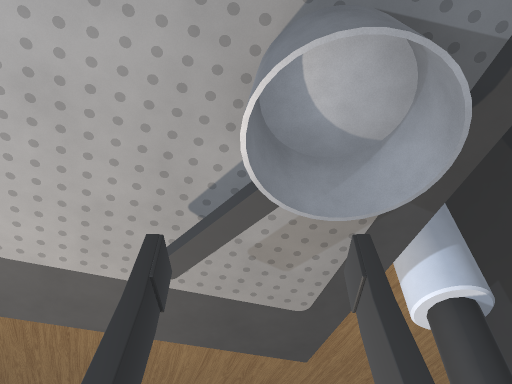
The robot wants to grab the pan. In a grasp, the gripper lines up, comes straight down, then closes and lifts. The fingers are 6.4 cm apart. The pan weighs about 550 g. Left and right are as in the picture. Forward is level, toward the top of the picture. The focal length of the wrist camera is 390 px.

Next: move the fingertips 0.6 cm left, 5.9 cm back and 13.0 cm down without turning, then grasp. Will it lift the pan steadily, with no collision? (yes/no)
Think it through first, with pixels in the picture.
Open fingertips: (204, 164) and (294, 164)
Their height above the table: 3.9 cm
Way in: clear.
The fingers overlap it by 2.5 cm from their tips.
Width at the pads: 1.6 cm
Once gripped, the pads press on it about 20° from head-on.
Weight: about 550 g
Center of mass: (331, 117), 5.7 cm horizontally from the middle of where it's gripped
That's more twist than the pads can resist.
Answer: no

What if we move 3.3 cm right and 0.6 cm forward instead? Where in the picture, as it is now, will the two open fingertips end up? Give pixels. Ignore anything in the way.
(260, 242) and (445, 242)

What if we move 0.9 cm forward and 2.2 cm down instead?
(174, 193) and (341, 193)
